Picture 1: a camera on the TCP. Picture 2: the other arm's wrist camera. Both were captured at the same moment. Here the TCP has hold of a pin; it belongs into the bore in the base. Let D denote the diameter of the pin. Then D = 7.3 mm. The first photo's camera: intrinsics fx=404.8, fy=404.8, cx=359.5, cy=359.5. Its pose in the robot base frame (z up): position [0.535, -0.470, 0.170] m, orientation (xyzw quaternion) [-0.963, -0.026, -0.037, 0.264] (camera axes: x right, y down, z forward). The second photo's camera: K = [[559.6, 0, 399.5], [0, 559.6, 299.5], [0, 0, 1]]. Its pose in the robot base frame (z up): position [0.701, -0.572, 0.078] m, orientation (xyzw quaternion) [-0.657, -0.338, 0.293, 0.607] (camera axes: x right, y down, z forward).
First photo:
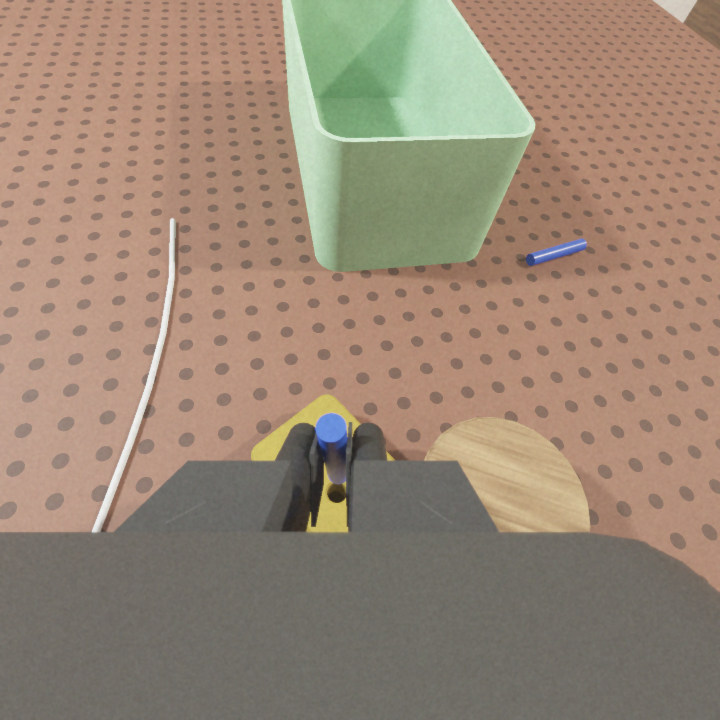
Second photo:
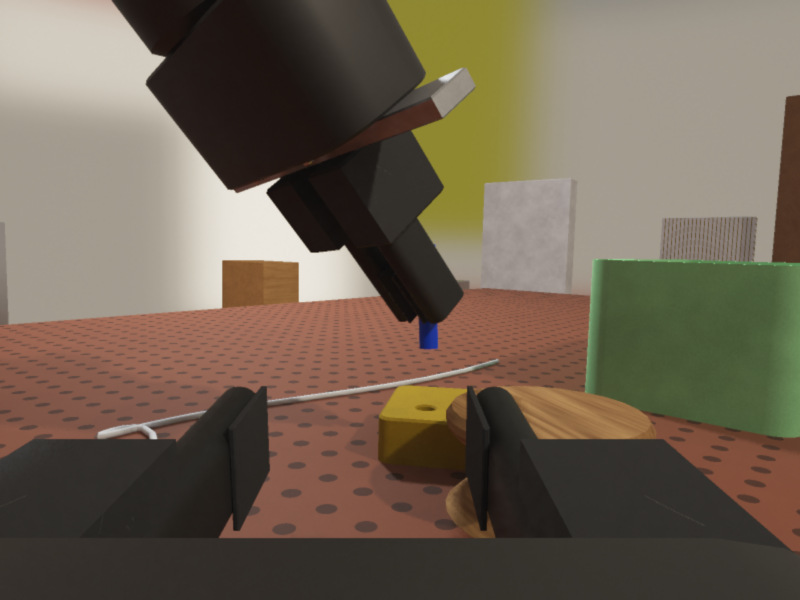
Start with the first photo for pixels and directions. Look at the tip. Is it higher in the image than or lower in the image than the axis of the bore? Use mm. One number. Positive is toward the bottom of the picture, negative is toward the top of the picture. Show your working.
Tip at (338, 472), bore at (337, 492)
Gap along the axis ≈ 23.2 mm
Pushed straight in, it lands at (336, 489)
Its miss has a component of 2.4 px toward the top of the picture
Scale that way ≈ 2.79 px/mm
Offset = 2.4 / 2.79 = 0.9 mm
Final answer: -0.9

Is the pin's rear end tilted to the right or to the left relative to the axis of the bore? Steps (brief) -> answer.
Tip at (338, 472)
30 mm back along its center line: (333, 441)
If it were straight, that would be at (343, 441)
The difference has a component of 9.9 px to the left
At about 3.91 px/mm, that's 9.9 / 3.91 = 2.5 mm
Its rear end leans asin(2.5 / 30) = 5° that way, so its tip points to the right
Final answer: left
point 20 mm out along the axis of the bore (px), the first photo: (339, 478)
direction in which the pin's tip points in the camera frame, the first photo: [0.00, 0.51, 0.86]
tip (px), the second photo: (428, 348)
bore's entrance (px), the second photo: (425, 407)
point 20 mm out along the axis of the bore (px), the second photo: (427, 356)
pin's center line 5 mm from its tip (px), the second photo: (428, 335)
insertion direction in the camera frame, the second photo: [-0.03, 1.00, 0.09]
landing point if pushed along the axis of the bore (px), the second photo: (426, 407)

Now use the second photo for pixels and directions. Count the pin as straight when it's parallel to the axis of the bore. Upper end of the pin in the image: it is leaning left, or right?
left

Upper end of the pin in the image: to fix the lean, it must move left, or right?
right
